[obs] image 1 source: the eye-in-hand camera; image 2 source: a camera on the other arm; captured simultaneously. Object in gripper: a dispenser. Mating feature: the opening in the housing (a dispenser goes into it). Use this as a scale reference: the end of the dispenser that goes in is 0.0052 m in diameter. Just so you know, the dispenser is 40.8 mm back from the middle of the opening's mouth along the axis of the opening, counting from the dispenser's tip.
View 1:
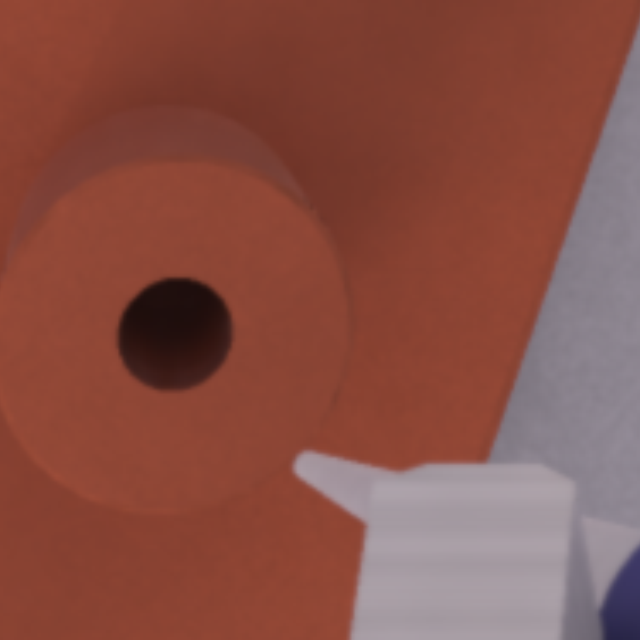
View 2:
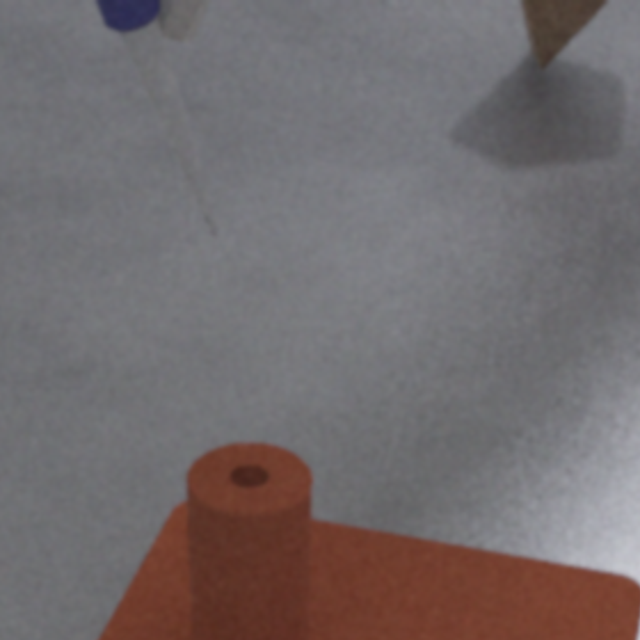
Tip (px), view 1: [306, 465]
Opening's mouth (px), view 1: [175, 334]
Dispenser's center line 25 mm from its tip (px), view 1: [597, 594]
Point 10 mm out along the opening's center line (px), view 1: [180, 365]
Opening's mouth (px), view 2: [249, 476]
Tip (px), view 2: [216, 235]
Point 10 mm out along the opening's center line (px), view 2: [248, 421]
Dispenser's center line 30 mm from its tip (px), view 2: [138, 28]
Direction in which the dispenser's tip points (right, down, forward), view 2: [0.28, 0.73, 0.62]
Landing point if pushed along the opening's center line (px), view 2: [222, 480]
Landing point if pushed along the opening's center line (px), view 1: [252, 312]

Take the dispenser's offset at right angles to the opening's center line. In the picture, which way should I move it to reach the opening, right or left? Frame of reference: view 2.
right

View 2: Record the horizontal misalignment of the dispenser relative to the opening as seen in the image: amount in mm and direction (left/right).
4.0 mm left

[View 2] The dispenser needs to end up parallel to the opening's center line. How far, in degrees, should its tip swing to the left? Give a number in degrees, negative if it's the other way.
17.5

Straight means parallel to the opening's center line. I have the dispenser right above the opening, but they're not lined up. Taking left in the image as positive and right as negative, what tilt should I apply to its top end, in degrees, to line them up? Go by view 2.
-17.5°

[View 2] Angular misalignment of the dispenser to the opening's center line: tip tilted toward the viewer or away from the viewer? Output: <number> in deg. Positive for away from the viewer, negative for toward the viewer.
1.0

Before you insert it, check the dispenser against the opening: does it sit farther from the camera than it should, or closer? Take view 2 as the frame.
Closer

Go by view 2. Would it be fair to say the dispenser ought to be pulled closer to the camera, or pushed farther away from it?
pushed

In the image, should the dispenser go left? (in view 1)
Yes

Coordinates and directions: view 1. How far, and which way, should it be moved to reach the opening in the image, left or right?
4.0 mm left
